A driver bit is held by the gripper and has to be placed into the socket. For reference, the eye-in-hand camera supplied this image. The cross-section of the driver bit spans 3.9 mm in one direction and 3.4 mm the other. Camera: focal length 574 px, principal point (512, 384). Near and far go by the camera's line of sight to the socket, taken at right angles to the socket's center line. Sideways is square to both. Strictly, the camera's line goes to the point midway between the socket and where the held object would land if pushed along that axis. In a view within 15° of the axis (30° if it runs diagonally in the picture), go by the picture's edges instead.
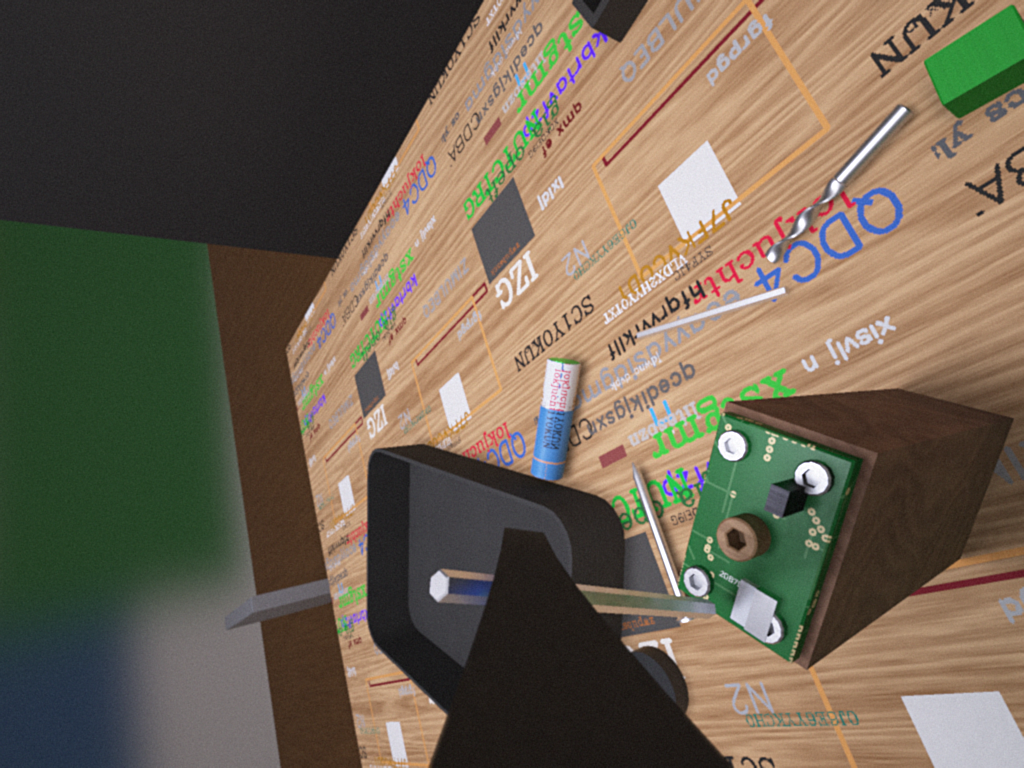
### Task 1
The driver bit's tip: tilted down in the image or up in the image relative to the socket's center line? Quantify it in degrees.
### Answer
13° down

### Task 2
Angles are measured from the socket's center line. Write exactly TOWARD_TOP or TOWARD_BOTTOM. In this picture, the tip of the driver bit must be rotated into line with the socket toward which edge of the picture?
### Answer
TOWARD_TOP

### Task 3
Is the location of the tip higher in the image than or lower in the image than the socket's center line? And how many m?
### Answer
0.0100 m lower

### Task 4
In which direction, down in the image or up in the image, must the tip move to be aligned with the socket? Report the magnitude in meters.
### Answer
0.0100 m up

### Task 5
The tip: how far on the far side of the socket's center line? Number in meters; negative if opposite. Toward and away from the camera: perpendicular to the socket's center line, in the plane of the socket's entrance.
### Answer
0.0127

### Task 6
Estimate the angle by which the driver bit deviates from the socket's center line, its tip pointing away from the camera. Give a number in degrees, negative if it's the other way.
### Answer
15
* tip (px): (708, 608)
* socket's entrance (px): (735, 539)
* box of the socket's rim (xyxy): [725, 529, 745, 550]
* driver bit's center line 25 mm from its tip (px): (644, 603)
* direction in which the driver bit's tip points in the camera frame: [0.69, 0.30, 0.66]
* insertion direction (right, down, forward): [0.78, -0.02, 0.62]
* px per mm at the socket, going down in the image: 5.3
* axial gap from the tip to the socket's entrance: 0.0017 m
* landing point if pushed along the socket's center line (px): (712, 606)
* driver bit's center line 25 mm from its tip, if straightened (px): (629, 645)
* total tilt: 20°
